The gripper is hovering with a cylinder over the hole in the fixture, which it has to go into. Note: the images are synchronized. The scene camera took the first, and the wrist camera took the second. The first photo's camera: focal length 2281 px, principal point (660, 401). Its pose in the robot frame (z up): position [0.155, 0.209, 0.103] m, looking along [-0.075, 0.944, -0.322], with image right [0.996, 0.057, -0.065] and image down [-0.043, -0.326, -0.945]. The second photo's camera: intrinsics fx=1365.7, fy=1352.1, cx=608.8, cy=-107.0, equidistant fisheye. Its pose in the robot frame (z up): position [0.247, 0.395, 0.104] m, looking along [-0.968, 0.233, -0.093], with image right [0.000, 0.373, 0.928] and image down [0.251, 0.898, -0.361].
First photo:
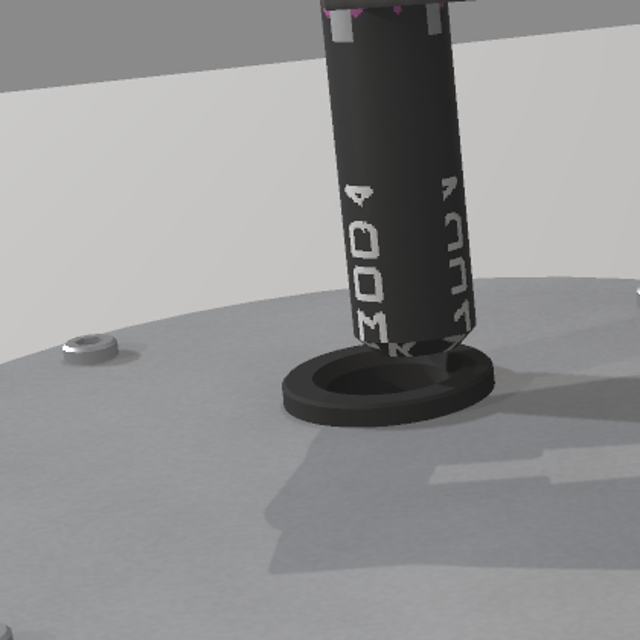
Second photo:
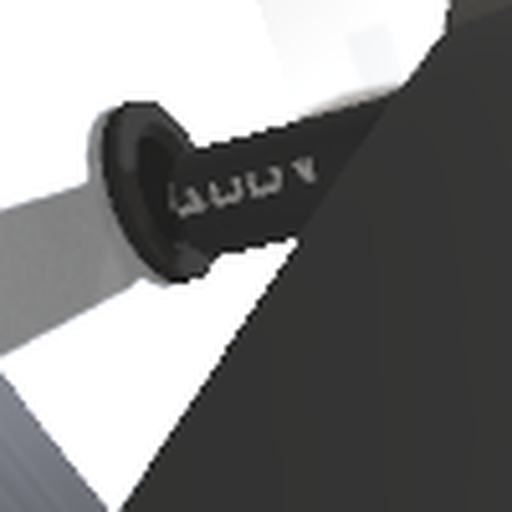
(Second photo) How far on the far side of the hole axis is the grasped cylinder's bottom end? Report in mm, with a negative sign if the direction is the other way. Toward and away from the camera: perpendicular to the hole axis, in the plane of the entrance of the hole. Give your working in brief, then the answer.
The second photo: tip at (186, 208), hole at (172, 187)
The first photo: tip at (417, 346), hole at (387, 370)
Let g be the gap along the axis, d the offset away from the second photo's camera, and s the offset downward in the second photo
s ≈ 2.9 mm
In the second photo it looks 0.7 mm out along the axis: 0.89 g + 0.45 d = 0.7
In the first photo it looks 3.5 mm across the axis (right is positive): -0.86 d + 0.52 s = 3.5
Solving: g = 2.0 mm, d = -2.3 mm
Answer: -2.3
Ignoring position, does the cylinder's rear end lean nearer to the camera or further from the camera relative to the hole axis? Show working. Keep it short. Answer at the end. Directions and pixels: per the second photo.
If it were straight, the cylinder would be seen about 63° from end-on
It's seen about 65° from end-on
Its rear end leans 65 - 63 = 2° further from the camera, so its tip points nearer to the camera
Answer: further
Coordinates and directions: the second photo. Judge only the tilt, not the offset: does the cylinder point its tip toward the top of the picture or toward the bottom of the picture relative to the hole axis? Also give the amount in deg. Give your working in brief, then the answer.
Tip at (186, 208)
10 mm back along its center line: (262, 188)
If it were straight, that would be at (259, 183)
The difference has a component of 6.4 px toward the bottom of the picture
At about 8.63 px/mm, that's 6.4 / 8.63 = 0.7 mm
Its rear end leans asin(0.7 / 10) = 4° that way, so its tip points toward the top of the picture
Answer: up, 4°
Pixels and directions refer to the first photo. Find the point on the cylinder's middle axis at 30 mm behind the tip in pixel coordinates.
(390, 72)
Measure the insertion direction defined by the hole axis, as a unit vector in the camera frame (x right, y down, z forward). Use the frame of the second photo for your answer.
[-0.93, 0.36, 0.09]
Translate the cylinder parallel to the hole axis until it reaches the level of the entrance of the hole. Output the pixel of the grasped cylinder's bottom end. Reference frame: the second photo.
(172, 212)
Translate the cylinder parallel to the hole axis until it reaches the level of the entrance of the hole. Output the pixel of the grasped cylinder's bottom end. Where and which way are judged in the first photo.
(418, 363)
